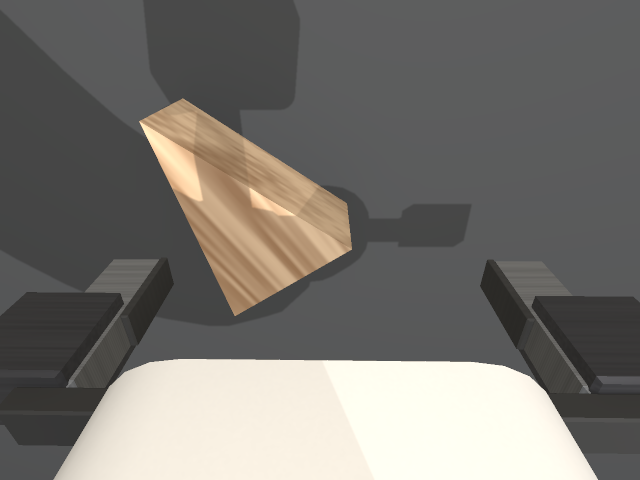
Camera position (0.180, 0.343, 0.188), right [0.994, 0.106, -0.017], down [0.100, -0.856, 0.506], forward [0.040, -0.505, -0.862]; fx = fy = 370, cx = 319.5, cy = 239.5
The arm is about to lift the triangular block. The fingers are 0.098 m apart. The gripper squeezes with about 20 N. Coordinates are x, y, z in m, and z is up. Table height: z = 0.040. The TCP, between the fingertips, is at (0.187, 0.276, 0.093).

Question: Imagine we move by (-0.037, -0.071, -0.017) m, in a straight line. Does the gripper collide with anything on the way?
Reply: No

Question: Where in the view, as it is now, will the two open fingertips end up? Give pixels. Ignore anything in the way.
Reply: (116, 368) and (334, 371)

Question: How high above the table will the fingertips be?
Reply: 0.036 m

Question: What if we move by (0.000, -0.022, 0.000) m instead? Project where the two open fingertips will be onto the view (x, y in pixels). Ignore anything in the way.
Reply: (177, 322) and (461, 325)

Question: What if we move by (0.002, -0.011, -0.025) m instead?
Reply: (201, 256) and (454, 257)
